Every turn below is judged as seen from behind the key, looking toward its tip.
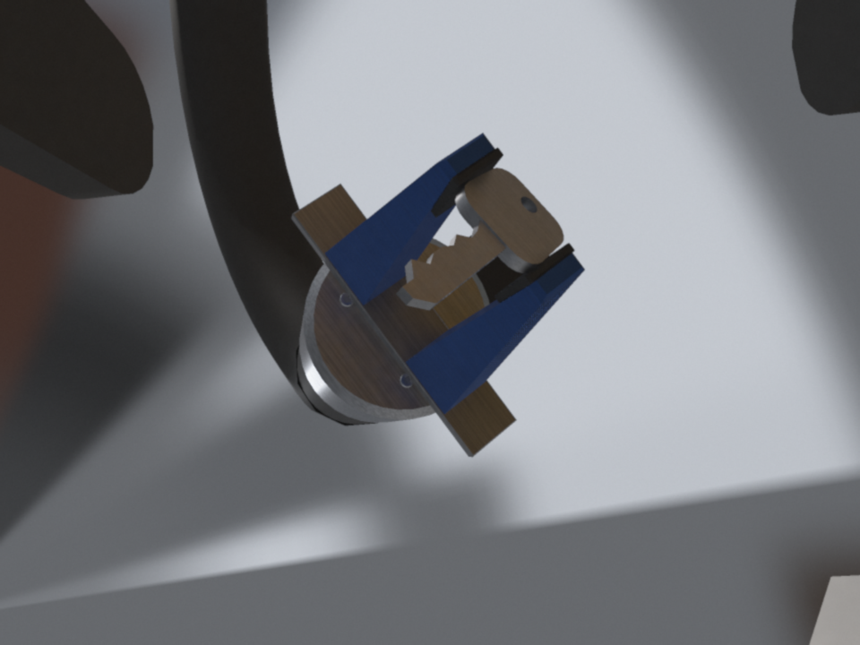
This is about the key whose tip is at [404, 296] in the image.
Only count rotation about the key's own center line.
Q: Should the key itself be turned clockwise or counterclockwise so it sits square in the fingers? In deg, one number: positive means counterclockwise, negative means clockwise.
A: 5
